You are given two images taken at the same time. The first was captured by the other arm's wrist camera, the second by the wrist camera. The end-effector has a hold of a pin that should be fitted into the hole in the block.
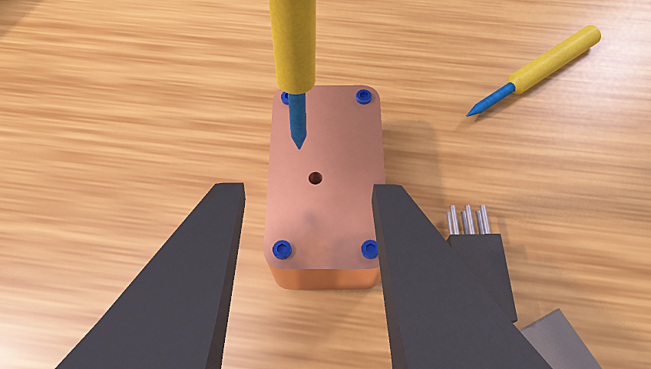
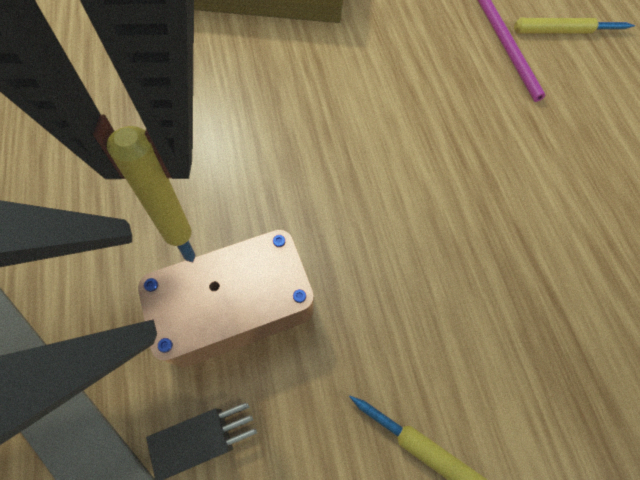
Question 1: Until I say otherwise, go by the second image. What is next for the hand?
Tilt the pin's rear end 5.1° to the left, pivoting on its lower end. Move the pin 0.32 cm to the right and 0.26 cm toward the bottom of the picture. Then slide it straight in.
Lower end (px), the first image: [299, 148]
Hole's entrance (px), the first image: [315, 178]
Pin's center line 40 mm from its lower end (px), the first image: [293, 26]
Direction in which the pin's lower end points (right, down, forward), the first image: [-0.02, 0.52, 0.86]
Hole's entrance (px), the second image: [214, 286]
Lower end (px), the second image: [192, 261]
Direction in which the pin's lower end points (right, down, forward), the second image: [-0.09, 0.39, 0.92]
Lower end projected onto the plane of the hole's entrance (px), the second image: [207, 280]
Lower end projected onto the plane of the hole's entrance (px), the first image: [303, 184]
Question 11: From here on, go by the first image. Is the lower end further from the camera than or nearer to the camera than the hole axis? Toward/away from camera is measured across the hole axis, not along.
Nearer
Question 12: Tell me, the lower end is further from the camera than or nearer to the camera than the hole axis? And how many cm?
Nearer, 0.17 cm
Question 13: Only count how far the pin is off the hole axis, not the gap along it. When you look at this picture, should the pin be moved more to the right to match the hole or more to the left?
right
